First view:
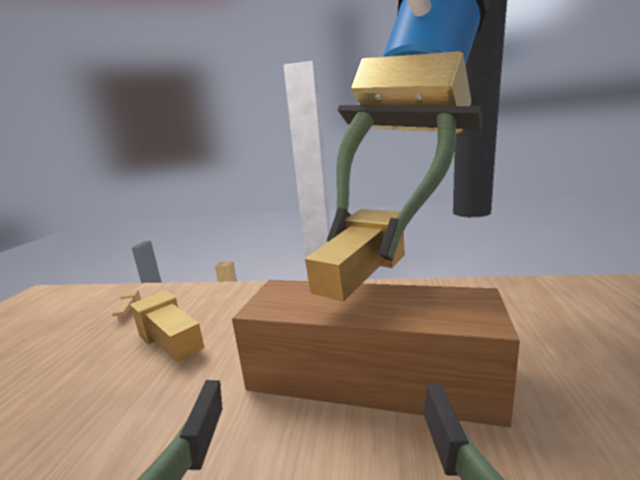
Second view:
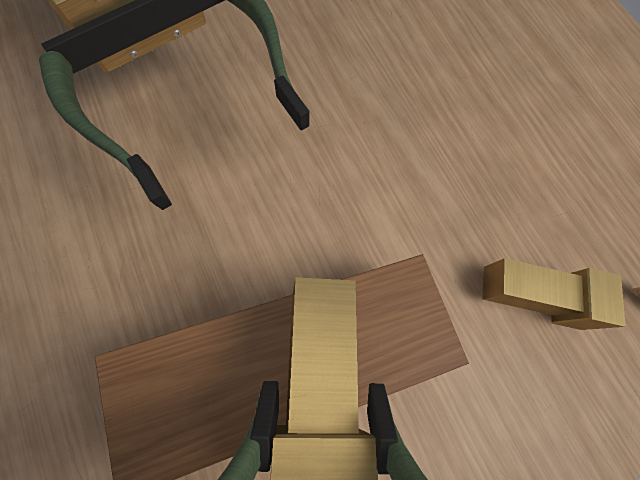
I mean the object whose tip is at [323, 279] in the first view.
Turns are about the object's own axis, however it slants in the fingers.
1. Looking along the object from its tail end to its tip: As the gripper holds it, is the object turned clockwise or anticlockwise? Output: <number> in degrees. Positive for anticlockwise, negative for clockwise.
-6
